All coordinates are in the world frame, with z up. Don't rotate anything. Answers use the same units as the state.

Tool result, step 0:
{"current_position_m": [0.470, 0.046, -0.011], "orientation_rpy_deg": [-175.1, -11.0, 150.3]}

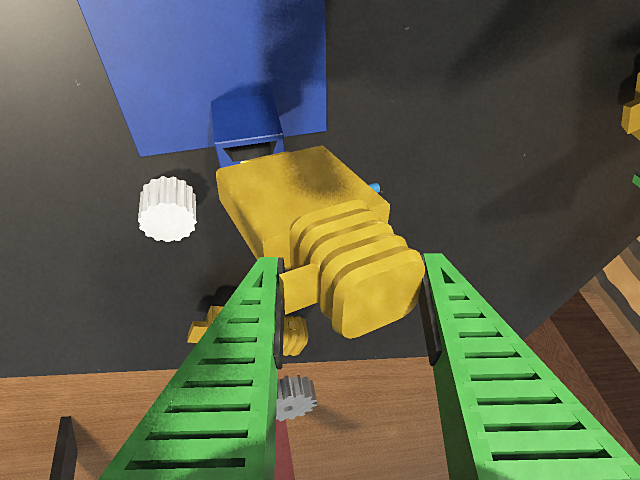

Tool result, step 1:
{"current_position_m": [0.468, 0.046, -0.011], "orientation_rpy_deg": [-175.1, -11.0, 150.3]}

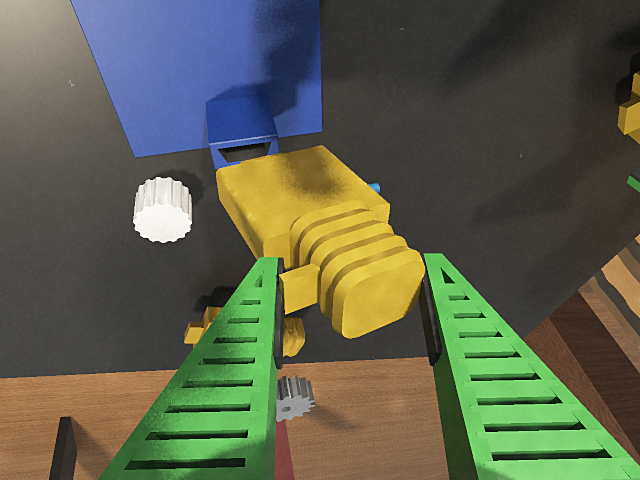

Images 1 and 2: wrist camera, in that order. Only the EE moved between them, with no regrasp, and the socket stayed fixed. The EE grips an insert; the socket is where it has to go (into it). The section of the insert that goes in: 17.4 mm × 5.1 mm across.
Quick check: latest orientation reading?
[-175.1, -11.0, 150.3]
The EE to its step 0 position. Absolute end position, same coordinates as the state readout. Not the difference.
[0.470, 0.046, -0.011]
